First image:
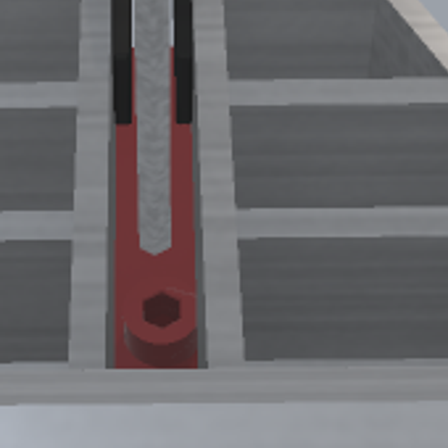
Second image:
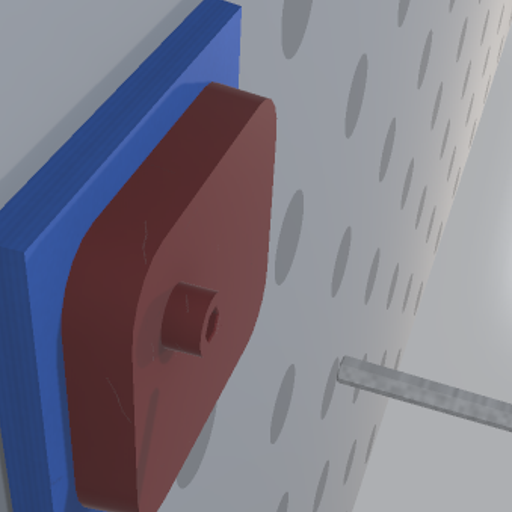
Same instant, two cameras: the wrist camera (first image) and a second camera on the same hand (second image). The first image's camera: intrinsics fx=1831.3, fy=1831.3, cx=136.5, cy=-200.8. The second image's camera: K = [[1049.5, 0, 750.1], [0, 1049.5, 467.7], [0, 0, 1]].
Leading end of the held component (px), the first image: (154, 241)
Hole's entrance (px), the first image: (161, 309)
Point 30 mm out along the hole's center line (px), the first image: (150, 116)
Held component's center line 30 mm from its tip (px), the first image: (152, 31)
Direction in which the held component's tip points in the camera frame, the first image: [0.01, 0.73, 0.68]
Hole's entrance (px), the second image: (212, 324)
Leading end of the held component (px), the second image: (340, 368)
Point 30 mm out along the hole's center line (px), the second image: (478, 392)
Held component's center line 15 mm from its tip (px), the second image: (469, 406)
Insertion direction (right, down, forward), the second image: [-0.94, -0.24, -0.26]
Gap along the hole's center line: 14.5 mm
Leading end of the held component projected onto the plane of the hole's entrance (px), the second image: (205, 334)
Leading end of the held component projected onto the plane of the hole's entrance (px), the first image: (160, 328)
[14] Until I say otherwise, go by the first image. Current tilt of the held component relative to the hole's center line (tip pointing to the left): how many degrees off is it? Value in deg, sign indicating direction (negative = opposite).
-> 2
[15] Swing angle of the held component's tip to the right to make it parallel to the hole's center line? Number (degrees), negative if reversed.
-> 2
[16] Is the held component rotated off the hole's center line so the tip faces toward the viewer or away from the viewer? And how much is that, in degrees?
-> Away, 2°
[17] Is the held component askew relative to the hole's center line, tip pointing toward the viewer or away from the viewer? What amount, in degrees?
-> Away, 2°
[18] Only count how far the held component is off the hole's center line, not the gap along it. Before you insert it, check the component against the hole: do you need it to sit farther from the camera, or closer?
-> Farther
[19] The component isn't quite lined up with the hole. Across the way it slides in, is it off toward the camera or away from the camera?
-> toward
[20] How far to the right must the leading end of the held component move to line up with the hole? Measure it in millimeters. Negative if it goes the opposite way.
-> 0.2
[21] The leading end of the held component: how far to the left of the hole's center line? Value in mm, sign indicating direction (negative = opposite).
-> 0.2
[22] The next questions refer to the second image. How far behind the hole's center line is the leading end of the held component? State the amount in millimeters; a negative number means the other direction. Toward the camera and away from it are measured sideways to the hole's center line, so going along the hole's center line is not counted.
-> -1.7
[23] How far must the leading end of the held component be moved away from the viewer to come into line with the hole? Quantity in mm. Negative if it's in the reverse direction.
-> 1.7
